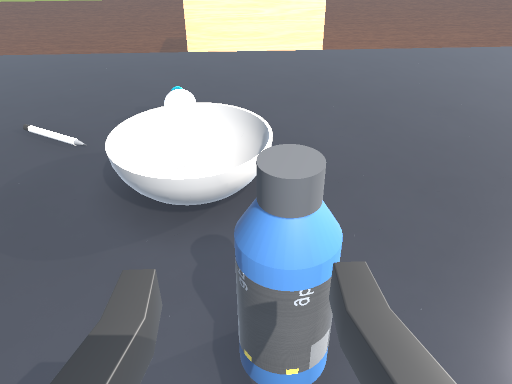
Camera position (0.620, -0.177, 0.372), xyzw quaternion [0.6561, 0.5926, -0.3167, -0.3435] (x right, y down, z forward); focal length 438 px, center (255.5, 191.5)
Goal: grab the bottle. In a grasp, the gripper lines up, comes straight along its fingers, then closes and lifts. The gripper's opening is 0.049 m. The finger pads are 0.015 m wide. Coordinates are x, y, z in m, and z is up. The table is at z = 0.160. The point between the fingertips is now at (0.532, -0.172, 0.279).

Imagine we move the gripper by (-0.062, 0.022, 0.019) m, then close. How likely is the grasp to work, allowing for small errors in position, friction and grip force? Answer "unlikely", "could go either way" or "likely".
unlikely
